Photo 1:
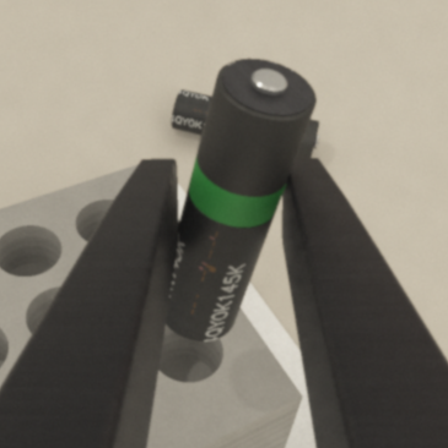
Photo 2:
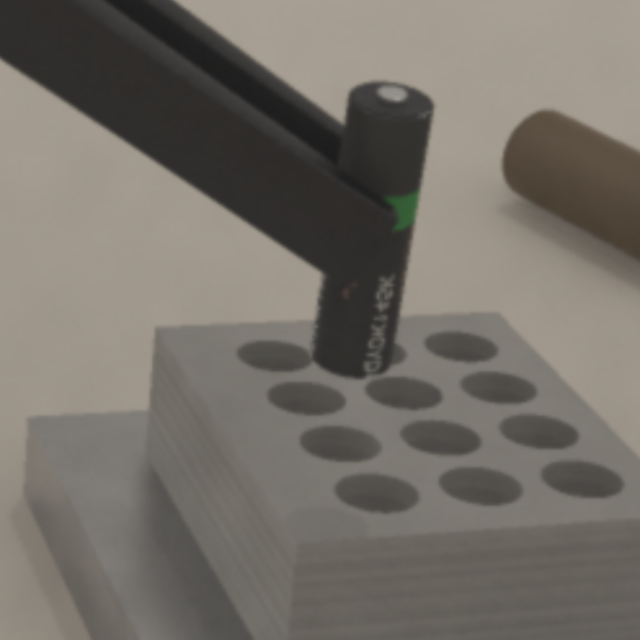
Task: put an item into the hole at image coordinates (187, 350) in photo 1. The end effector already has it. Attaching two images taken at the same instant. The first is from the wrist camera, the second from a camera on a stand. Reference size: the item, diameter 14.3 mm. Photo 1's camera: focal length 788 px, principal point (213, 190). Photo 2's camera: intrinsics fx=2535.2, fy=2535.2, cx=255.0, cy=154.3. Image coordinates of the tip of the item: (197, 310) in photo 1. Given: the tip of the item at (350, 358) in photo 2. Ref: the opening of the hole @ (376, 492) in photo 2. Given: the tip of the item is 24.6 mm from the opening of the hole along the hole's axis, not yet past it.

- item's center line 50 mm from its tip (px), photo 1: (267, 86)
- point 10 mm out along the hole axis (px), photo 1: (190, 323)
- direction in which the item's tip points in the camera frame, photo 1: [-0.21, 0.72, 0.66]
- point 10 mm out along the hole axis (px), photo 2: (382, 441)
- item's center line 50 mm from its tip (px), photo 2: (391, 98)
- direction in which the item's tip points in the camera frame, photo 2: [-0.12, 0.89, 0.44]
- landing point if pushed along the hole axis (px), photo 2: (337, 486)
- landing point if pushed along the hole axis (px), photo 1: (187, 380)
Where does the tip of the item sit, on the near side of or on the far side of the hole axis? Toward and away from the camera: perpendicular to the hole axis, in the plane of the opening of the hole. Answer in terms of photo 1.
near side
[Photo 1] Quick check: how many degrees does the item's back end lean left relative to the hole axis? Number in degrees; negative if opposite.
-6
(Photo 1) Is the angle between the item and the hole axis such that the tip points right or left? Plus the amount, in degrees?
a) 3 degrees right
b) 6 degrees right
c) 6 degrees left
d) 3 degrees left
c
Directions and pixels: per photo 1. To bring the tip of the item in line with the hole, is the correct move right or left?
left
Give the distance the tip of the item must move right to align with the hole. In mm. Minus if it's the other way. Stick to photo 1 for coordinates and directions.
-1
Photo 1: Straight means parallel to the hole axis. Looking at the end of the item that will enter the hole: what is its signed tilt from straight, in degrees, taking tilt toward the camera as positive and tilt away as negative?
4°
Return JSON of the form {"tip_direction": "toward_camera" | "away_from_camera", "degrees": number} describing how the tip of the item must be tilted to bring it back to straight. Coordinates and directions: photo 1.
{"tip_direction": "away_from_camera", "degrees": 4}
